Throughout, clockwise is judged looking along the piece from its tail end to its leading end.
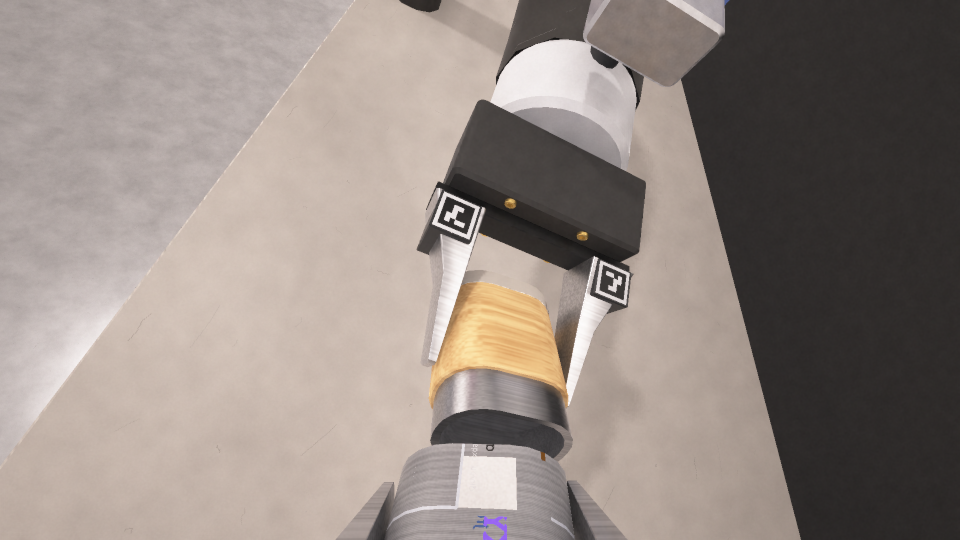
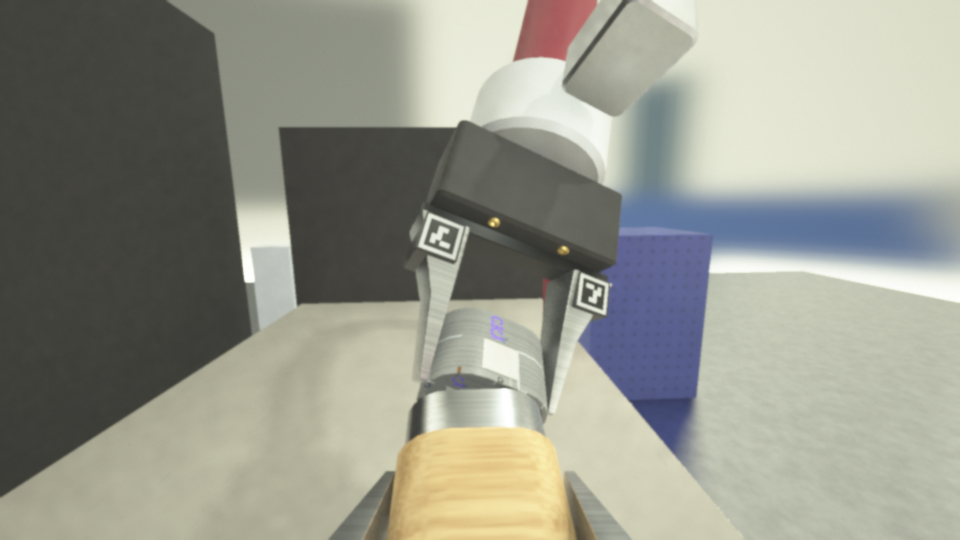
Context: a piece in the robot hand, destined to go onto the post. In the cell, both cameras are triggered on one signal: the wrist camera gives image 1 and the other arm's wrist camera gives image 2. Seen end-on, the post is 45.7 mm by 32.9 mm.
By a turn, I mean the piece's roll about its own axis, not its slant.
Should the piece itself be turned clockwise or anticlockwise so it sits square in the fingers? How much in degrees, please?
Clockwise, 3°
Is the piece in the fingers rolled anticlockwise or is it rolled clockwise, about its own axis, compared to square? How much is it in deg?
Anticlockwise, 3°
